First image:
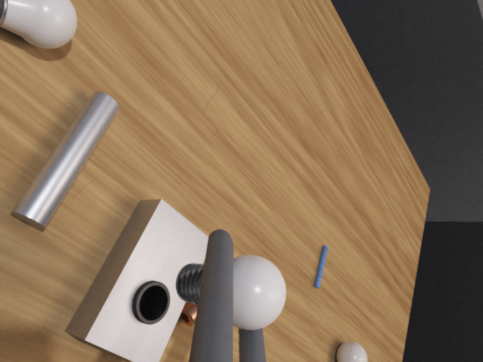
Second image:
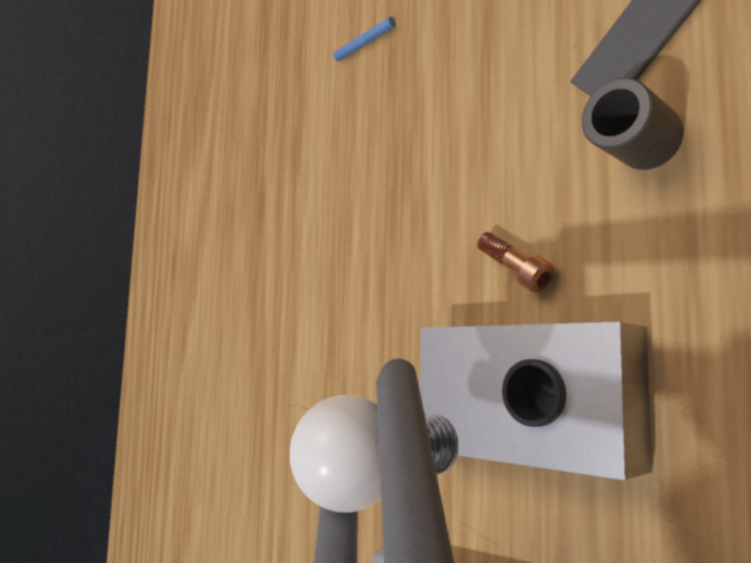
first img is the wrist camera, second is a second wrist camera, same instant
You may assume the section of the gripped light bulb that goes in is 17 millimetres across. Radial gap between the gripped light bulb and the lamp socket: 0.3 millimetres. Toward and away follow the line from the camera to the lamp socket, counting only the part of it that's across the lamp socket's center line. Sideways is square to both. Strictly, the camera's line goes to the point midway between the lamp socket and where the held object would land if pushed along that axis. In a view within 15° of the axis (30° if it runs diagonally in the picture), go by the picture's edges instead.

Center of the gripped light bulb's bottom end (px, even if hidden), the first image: (189, 282)
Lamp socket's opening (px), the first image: (153, 302)
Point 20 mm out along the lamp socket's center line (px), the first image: (178, 308)
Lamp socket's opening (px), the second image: (530, 392)
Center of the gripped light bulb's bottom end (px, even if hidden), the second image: (436, 443)
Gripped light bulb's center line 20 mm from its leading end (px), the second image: (388, 448)
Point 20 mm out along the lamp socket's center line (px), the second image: (495, 393)
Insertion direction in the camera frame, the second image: [0.70, 0.12, 0.71]
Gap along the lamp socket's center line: 36 mm
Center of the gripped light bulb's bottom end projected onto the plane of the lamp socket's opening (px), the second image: (505, 435)
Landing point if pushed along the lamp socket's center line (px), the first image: (142, 274)
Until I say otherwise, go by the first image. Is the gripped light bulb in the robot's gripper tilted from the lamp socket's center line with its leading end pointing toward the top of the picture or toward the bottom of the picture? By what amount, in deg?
Down, 1°
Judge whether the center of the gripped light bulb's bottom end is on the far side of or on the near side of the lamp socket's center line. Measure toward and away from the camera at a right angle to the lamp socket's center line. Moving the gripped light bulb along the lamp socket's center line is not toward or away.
Near side
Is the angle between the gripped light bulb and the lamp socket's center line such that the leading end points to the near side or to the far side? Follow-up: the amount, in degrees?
Near side, 1°
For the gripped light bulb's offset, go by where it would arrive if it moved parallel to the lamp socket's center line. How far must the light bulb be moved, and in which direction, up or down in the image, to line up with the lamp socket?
12 mm down
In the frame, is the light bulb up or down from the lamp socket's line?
It's up from the line in the frame.
